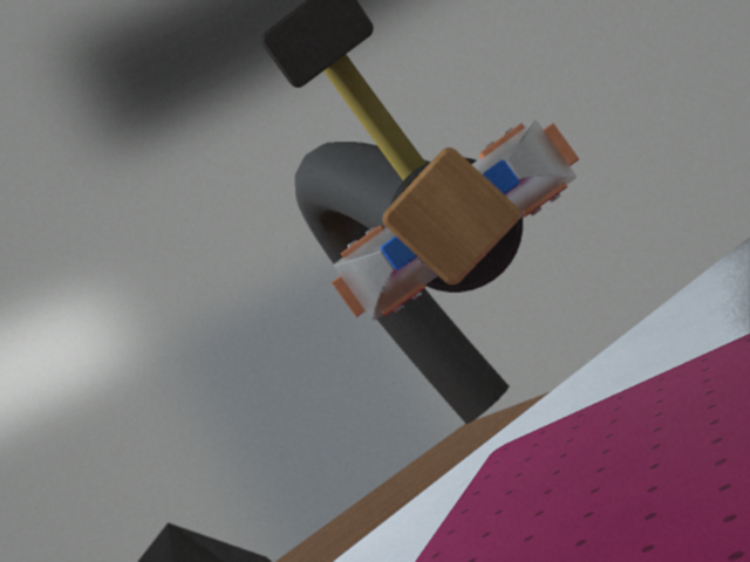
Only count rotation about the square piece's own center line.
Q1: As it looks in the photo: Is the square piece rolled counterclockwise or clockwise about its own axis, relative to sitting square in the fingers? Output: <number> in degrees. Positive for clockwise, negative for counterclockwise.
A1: -11
